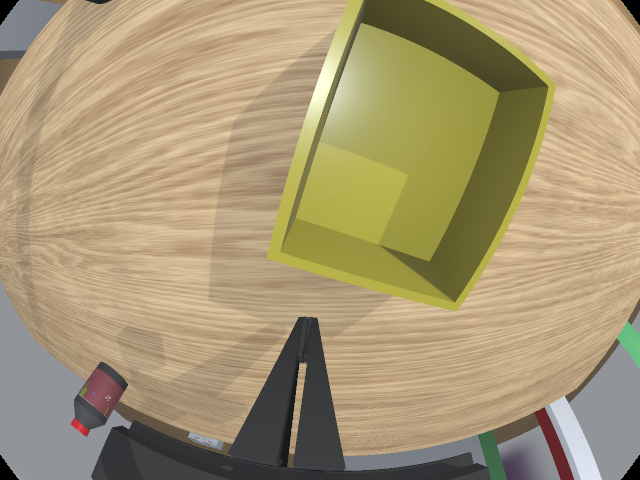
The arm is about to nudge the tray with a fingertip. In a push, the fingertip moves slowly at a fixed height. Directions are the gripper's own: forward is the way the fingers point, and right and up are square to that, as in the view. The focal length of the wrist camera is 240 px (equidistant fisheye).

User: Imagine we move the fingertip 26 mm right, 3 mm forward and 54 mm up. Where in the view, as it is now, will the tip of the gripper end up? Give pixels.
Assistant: (368, 226)

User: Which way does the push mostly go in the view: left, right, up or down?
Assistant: up

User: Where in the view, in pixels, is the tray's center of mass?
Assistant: (414, 147)

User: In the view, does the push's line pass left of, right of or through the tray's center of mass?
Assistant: Through it

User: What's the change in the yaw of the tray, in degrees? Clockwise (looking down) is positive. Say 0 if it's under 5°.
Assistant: 0

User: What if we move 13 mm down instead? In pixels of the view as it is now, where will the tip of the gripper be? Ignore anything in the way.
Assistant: (309, 336)
